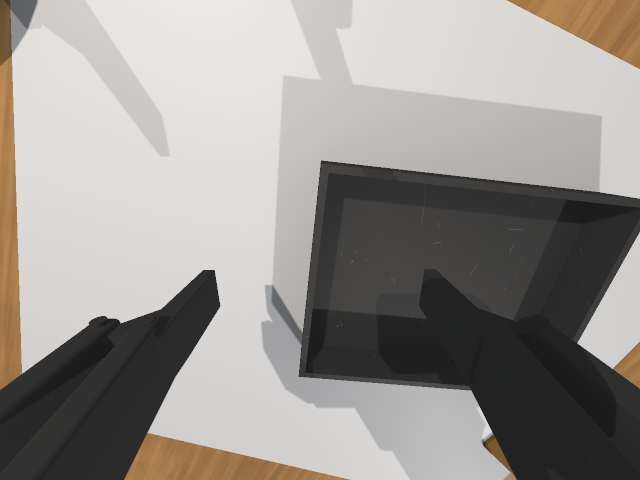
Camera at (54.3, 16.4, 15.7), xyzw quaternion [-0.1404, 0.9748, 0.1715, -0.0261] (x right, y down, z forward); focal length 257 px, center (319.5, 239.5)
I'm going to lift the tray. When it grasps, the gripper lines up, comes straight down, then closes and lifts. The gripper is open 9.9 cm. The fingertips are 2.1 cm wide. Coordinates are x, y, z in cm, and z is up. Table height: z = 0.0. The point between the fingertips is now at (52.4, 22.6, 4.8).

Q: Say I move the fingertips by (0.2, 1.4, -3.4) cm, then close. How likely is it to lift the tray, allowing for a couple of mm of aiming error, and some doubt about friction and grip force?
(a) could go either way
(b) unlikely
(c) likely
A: c

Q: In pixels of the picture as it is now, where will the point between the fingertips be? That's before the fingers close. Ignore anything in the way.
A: (309, 278)

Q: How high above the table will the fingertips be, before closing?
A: 1.4 cm
